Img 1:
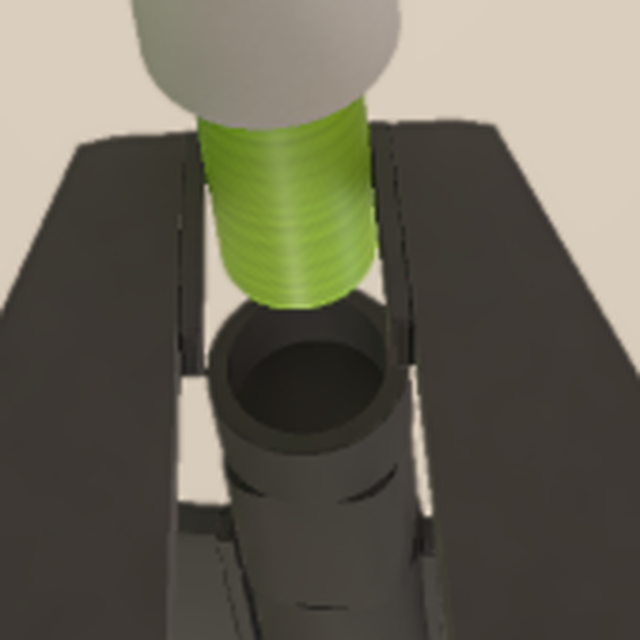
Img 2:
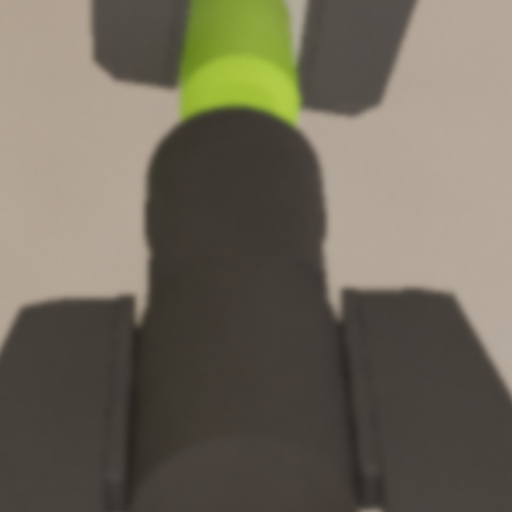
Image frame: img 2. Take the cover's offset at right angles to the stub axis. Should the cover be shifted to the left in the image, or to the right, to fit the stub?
It should be shifted to the right.

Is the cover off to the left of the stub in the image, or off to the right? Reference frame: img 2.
It's off to the left.

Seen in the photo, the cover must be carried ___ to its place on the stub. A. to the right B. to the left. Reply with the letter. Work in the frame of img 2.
A
